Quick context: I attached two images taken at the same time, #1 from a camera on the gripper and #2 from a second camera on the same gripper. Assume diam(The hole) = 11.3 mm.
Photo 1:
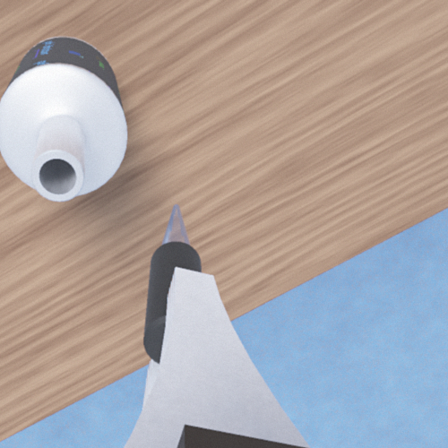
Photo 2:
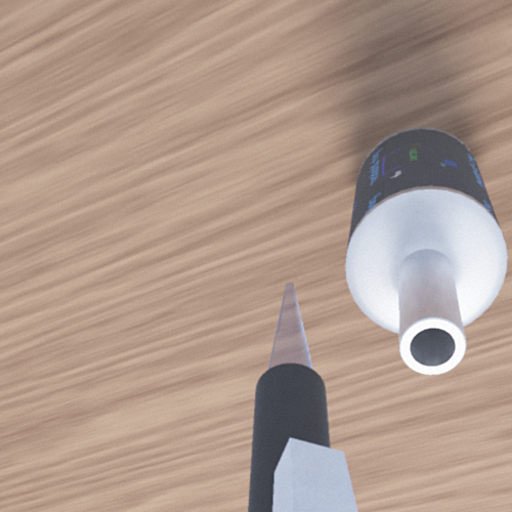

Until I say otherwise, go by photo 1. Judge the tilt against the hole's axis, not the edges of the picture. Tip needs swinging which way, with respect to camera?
Toward the camera.
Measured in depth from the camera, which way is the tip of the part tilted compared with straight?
Away from the camera
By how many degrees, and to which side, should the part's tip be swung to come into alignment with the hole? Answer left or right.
7 degrees, left
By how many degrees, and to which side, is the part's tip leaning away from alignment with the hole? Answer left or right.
7 degrees, right
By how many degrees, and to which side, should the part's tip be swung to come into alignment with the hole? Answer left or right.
7 degrees, left
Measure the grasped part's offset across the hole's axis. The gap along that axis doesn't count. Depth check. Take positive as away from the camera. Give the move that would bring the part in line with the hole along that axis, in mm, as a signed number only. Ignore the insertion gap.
-14
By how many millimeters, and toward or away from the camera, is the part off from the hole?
14 mm away from the camera.
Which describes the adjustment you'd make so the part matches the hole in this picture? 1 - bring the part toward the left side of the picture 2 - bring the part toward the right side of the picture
1
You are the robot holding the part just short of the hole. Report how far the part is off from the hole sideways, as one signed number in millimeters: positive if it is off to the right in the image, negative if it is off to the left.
+36 mm
